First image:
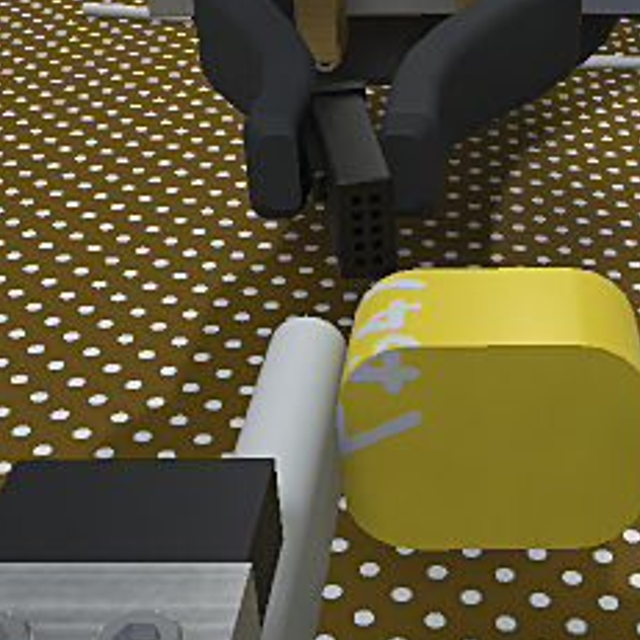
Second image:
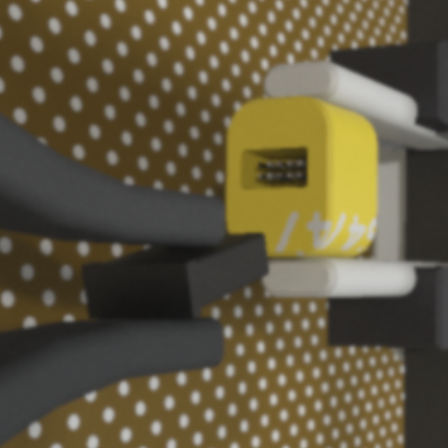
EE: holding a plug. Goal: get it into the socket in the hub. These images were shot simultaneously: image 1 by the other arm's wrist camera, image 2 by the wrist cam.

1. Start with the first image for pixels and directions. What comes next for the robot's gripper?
Swing the plug's tail end 14° right and 7° farther from the camera, pivoting on its tip. Shift the plug 16 mm right and 4 mm farther from the camera. Then guide it straight in.

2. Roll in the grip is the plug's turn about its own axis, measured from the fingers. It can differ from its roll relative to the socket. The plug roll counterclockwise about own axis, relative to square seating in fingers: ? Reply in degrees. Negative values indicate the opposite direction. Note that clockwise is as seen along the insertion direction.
1

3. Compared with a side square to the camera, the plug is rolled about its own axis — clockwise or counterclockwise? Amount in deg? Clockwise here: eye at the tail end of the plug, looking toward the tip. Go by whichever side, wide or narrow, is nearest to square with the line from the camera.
Counterclockwise, 11°
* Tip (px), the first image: (367, 230)
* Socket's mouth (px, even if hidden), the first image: (507, 366)
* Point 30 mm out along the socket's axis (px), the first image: (504, 244)
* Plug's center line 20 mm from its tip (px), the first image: (342, 148)
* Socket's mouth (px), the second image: (274, 168)
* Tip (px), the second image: (227, 254)
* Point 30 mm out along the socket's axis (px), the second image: (150, 143)
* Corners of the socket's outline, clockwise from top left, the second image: (241, 149), (308, 146), (308, 187), (240, 189)
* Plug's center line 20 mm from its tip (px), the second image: (151, 285)
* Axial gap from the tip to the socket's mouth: 20 mm
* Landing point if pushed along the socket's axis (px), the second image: (303, 258)
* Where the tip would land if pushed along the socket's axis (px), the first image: (348, 314)
